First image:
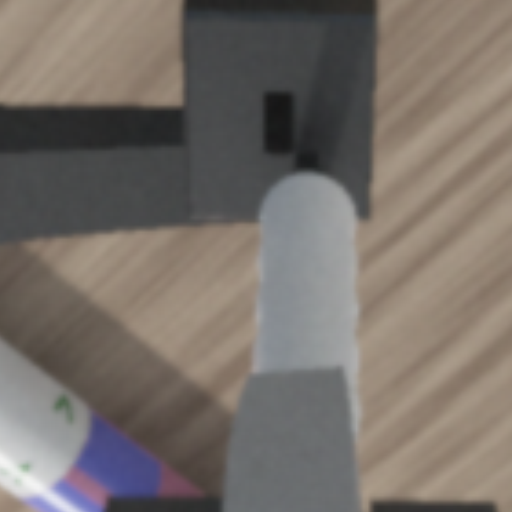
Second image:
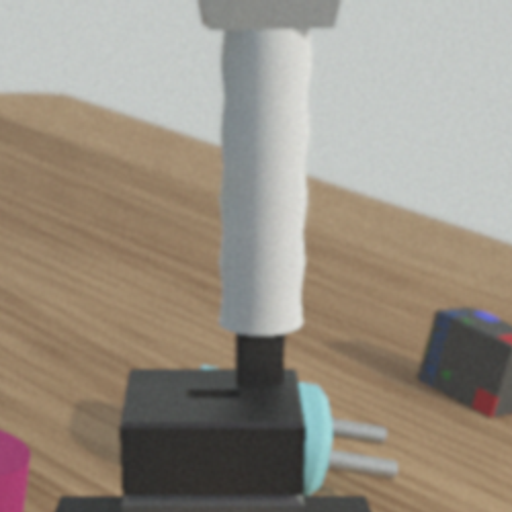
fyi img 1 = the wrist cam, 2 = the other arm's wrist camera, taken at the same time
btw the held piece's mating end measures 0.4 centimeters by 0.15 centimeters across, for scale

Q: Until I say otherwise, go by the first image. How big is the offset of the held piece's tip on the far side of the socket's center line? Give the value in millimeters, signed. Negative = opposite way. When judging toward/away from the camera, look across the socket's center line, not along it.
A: +3.8

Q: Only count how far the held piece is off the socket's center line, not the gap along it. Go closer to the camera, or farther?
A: Closer.

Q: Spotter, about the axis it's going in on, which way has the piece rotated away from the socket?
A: Counterclockwise

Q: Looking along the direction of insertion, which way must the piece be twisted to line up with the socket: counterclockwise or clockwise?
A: clockwise

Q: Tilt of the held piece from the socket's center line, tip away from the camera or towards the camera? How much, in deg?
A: 0°

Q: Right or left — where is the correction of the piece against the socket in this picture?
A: Left
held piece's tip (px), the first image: (309, 178)
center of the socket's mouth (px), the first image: (278, 123)
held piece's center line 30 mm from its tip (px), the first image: (304, 462)
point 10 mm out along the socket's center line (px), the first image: (275, 203)
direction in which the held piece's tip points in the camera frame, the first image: [-0.01, -0.62, 0.79]
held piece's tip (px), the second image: (259, 382)
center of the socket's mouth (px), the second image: (212, 393)
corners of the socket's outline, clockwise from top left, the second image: (185, 388), (240, 388), (240, 398), (185, 398)
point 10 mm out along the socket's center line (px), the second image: (212, 275)
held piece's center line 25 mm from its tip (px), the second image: (265, 67)
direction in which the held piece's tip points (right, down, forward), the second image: [0.00, 0.89, 0.46]
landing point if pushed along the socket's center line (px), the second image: (259, 384)
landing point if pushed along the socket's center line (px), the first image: (309, 177)

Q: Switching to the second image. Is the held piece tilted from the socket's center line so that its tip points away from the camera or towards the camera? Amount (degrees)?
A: 0°
